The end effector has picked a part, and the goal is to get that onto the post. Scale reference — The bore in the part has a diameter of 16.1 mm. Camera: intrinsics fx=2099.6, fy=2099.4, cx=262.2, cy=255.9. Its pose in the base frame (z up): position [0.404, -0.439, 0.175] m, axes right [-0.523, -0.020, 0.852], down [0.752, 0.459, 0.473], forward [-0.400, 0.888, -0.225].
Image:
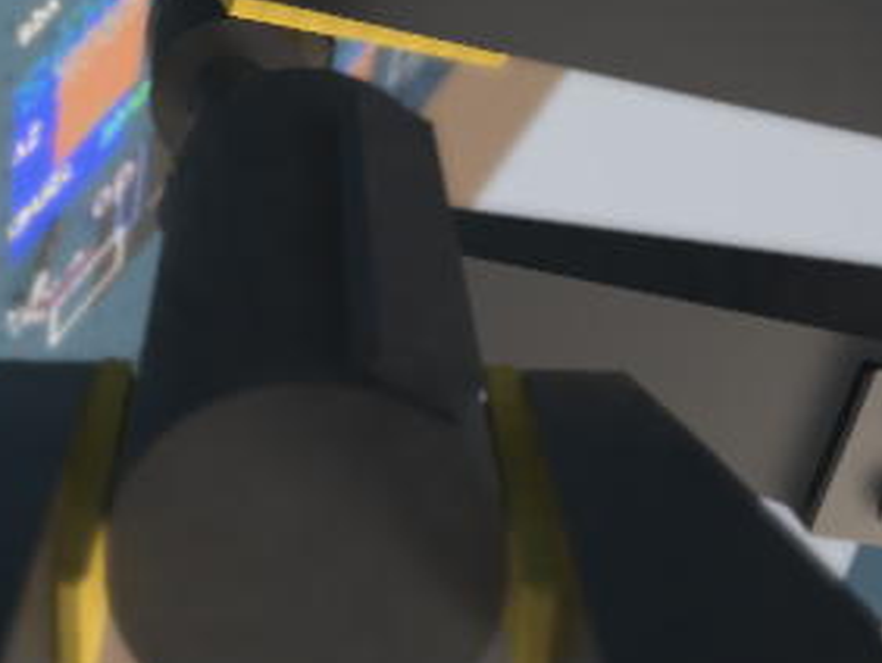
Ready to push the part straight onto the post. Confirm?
Not yet. Swing the part's rear end 2° to the far side, pivoting on its leading end. Shift the part 6 mm left and 1 mm to the near side. Then push it straight on.

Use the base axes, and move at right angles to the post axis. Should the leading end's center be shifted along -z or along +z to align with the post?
-z

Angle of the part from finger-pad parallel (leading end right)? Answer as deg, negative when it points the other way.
-1

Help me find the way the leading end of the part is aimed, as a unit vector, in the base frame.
[-0.65, 0.67, -0.36]

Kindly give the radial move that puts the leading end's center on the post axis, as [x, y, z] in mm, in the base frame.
[2.4, -0.7, -5.6]
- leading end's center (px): [306, 194]
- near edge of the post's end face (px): [229, 116]
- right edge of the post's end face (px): [257, 147]
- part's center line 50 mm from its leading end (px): [306, 511]
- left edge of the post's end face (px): [197, 142]
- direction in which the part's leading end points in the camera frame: [0.02, -0.35, 0.94]
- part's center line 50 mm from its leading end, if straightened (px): [297, 541]
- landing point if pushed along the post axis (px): [306, 161]
